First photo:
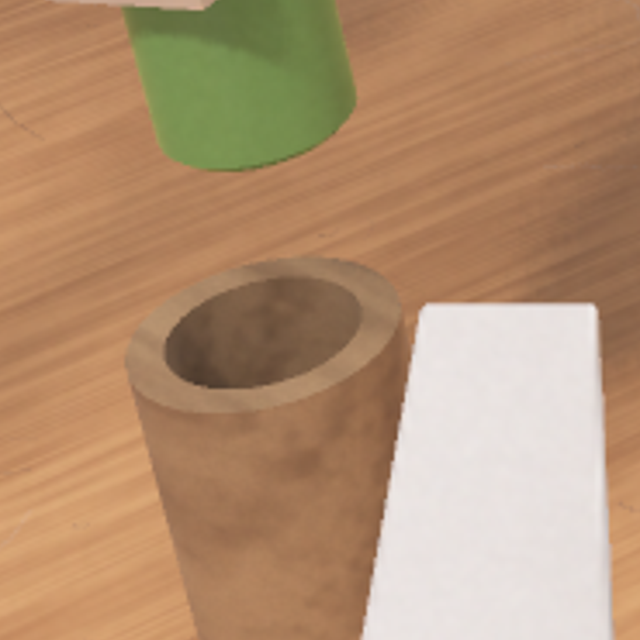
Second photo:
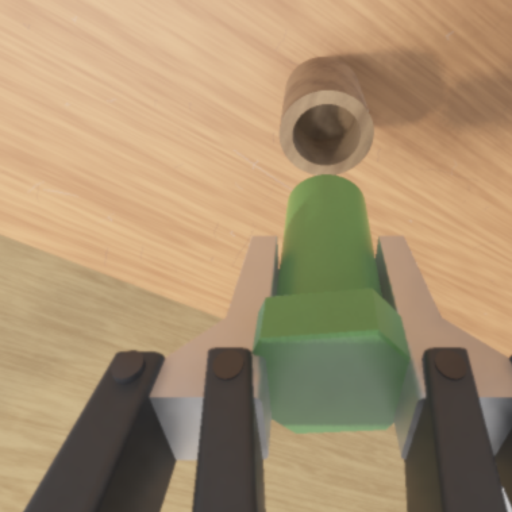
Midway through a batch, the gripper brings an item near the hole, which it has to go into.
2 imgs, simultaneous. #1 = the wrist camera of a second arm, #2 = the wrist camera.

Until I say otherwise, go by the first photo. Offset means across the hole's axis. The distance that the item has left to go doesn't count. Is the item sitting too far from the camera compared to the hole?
No
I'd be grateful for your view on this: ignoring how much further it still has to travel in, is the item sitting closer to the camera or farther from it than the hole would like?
closer
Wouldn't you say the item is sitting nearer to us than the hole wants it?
Yes
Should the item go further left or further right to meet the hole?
left
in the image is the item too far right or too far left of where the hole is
too far right
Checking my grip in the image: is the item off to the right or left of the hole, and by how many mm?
Right, 5.2 mm
